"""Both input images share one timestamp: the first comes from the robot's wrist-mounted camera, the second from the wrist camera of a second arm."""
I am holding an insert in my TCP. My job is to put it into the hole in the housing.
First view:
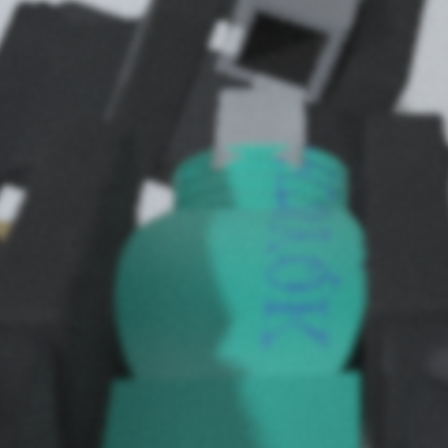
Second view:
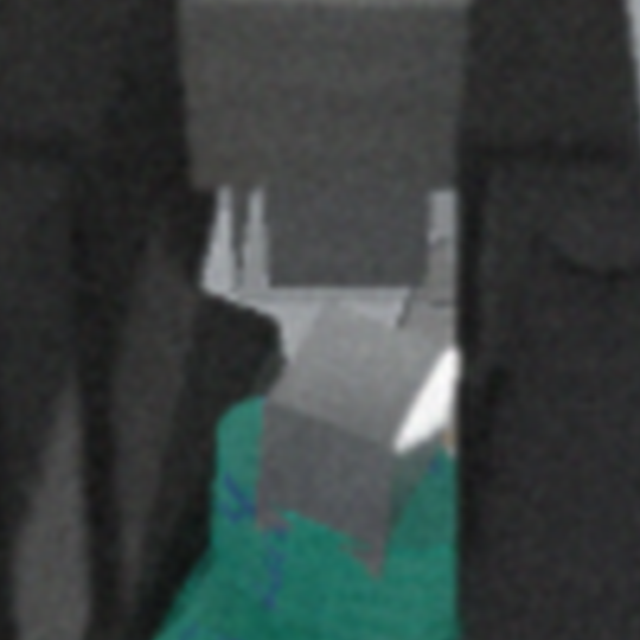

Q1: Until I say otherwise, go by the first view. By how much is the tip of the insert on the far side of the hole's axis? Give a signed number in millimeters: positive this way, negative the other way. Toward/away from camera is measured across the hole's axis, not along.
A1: 0.0
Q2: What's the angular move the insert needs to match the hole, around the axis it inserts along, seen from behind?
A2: 21 degrees clockwise
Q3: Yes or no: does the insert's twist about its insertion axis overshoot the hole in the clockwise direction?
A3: No
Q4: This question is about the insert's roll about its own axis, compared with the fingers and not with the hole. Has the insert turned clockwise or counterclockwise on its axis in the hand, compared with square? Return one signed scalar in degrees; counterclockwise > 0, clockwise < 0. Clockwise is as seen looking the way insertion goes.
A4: 0
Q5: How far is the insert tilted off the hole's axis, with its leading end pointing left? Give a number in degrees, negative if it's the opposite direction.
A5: +6
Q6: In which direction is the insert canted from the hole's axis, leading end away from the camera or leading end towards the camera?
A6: Away
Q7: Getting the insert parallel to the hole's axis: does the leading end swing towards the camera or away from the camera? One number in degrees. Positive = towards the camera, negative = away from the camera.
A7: +2
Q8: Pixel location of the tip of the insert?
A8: (265,119)
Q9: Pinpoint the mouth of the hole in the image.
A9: (282,50)
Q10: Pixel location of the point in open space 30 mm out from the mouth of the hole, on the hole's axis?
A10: (236,240)
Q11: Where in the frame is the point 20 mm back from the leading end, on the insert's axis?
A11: (255,253)
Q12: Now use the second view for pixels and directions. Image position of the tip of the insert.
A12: (359,373)
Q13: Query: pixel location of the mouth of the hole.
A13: (353,230)
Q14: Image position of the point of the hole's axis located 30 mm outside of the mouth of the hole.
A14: (368,569)
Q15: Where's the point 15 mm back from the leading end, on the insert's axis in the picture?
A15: (344,525)
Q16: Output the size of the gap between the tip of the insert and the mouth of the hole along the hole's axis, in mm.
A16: 11.9 mm
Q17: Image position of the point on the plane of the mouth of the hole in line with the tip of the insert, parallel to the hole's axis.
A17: (353,230)
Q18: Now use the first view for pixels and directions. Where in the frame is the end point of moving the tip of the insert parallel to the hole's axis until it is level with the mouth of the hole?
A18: (281,50)
